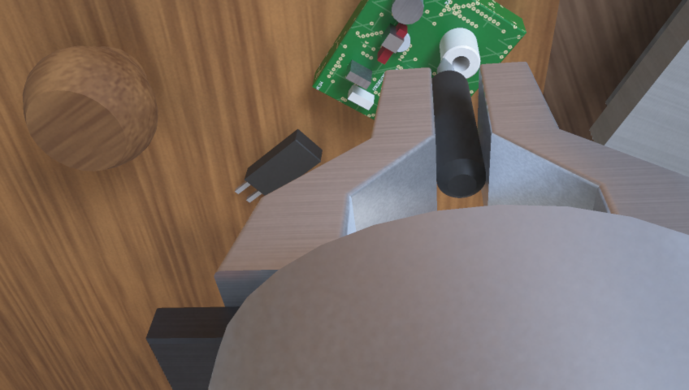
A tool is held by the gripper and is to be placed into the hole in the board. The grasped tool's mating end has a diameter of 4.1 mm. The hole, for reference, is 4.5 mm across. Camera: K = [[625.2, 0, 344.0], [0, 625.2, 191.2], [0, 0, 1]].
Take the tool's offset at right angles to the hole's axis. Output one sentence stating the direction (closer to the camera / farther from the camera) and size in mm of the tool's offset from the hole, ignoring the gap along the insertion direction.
The tool is 3.8 mm closer to the camera.
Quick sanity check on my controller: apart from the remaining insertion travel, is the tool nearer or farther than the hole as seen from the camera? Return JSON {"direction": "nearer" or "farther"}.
{"direction": "nearer"}
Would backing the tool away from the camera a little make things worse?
No
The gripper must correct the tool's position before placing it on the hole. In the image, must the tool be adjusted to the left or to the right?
To the right
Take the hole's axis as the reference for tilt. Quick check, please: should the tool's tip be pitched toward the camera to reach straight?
Yes
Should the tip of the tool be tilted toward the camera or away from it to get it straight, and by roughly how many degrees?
Toward the camera, 2°
